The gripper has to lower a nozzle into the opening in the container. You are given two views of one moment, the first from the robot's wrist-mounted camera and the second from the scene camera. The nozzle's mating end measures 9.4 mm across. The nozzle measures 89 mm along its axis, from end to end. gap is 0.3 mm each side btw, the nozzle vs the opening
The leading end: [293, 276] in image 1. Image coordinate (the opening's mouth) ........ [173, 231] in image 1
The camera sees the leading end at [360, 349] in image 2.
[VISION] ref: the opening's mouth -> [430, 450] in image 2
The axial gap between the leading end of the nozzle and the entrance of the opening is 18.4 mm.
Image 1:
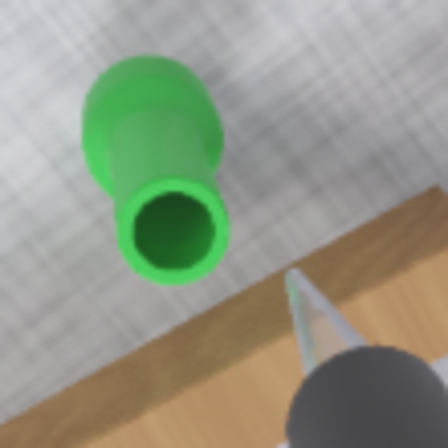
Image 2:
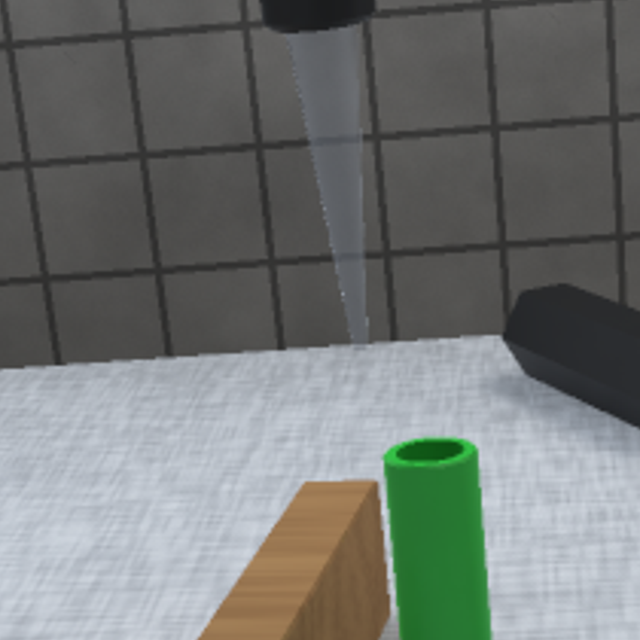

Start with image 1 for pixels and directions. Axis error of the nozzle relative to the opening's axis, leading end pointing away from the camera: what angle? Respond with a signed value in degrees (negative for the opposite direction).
-1

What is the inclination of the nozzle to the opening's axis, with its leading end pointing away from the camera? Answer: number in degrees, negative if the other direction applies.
-1

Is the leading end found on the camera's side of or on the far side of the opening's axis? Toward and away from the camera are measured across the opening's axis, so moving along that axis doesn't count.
Far side

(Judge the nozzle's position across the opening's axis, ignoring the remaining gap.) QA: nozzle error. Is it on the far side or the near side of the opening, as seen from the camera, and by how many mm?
Far side, 4 mm

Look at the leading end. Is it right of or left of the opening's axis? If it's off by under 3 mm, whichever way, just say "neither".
Right

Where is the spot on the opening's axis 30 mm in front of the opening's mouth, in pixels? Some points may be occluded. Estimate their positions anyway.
[190, 304]

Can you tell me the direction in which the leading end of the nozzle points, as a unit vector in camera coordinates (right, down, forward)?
[-0.05, -0.43, 0.90]

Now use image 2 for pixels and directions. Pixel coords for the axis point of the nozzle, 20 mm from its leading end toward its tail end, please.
[343, 205]

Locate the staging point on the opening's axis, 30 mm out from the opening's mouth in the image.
[412, 246]

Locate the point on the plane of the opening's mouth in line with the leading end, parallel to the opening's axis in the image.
[372, 475]

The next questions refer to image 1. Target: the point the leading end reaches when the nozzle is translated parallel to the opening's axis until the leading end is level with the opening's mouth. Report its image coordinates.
[274, 234]

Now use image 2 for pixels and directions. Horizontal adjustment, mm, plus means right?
8 mm
